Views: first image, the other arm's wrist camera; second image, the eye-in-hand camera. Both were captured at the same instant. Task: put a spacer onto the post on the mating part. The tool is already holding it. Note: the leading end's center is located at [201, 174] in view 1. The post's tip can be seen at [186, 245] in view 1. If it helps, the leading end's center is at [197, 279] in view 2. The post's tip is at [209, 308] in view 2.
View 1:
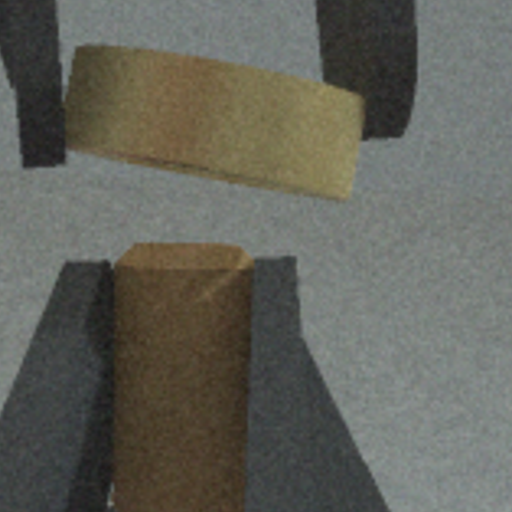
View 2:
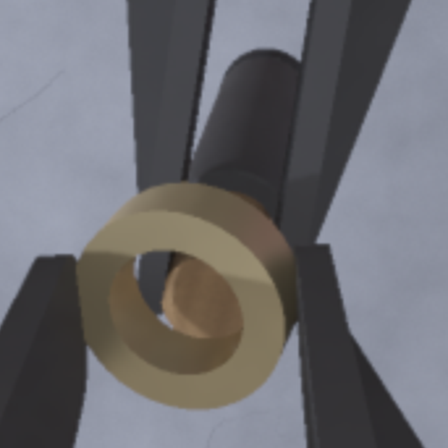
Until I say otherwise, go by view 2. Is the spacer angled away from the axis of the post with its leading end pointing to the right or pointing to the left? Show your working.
Leading end at [197, 279]
10 mm back along its center line: [173, 314]
If it were straight, that would be at [187, 315]
The difference has a component of 12.8 px to the left
At about 7.8 px/mm, that's 12.8 / 7.8 = 1.6 mm
Its back end leans asin(1.6 / 10) = 9° that way, so its leading end points to the right
So: right

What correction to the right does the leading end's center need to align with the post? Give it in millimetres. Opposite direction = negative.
2.7

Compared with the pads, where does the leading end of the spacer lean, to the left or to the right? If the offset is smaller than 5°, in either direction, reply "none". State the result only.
right

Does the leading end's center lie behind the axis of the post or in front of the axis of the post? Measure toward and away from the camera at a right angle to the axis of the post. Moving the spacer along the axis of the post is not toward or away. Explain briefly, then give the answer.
View 2: leading end at [197, 279], post at [209, 308]
View 1: leading end at [201, 174], post at [186, 245]
Let g be the gap along the axis, d the offset away from view 2's camera, and s the offset to the right in view 2
s ≈ -2.7 mm
In view 2 it looks -3.3 mm out along the axis: 0.49 g + 0.87 d + 0.02 s = -3.3
In view 1 it looks 6.9 mm out along the axis: 1.0 g + 0.06 d + 0.01 s = 6.9
Solving: g = 7.4 mm, d = -7.9 mm
So: in front

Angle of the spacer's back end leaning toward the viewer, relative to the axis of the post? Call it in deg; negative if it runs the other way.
-4
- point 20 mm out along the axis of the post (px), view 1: [189, 51]
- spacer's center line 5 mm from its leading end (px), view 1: [210, 124]
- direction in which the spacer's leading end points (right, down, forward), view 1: [-0.19, 0.98, -0.02]
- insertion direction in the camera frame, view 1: [-0.01, 1.00, 0.01]
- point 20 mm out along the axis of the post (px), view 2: [190, 382]
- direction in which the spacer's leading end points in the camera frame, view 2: [0.36, -0.38, 0.85]
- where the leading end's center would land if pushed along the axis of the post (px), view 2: [204, 256]
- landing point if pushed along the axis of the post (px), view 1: [200, 250]

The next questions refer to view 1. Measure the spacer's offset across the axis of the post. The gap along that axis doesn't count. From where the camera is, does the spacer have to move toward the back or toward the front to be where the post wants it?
back

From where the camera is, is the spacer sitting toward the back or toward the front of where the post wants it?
front
